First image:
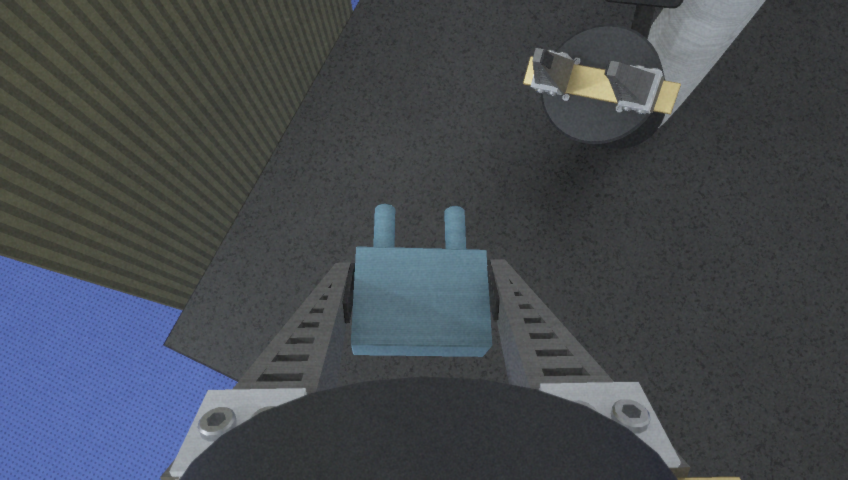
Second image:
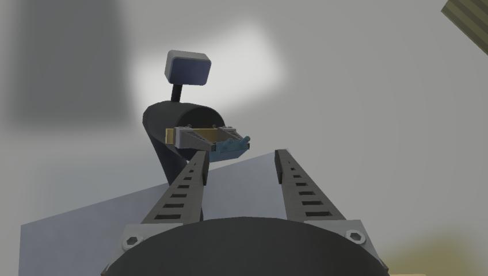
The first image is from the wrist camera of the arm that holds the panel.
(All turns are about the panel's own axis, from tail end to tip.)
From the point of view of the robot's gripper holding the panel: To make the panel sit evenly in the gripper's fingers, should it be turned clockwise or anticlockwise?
Anticlockwise

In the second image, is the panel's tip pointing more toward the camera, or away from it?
Toward

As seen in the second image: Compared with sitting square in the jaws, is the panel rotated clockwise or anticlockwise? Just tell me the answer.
Anticlockwise

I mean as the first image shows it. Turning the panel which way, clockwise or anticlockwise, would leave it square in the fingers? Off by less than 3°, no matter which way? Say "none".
Anticlockwise
